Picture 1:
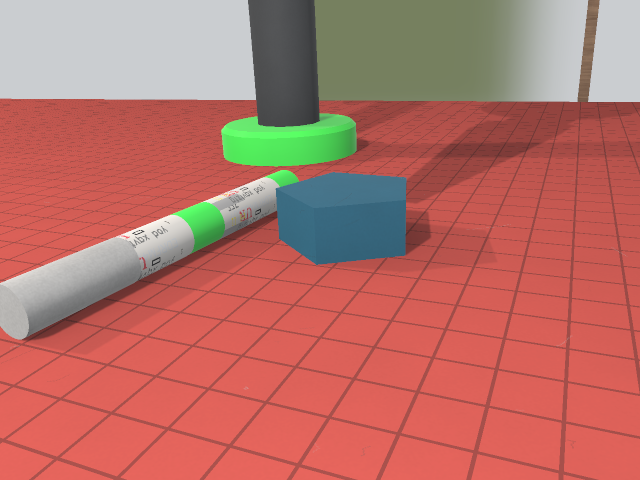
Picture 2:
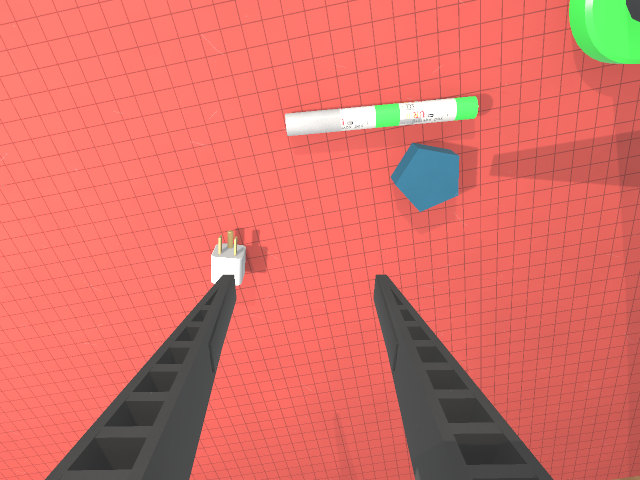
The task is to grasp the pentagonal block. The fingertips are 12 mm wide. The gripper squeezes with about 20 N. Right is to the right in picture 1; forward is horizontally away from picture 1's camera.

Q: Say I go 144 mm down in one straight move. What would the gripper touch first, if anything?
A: Nothing
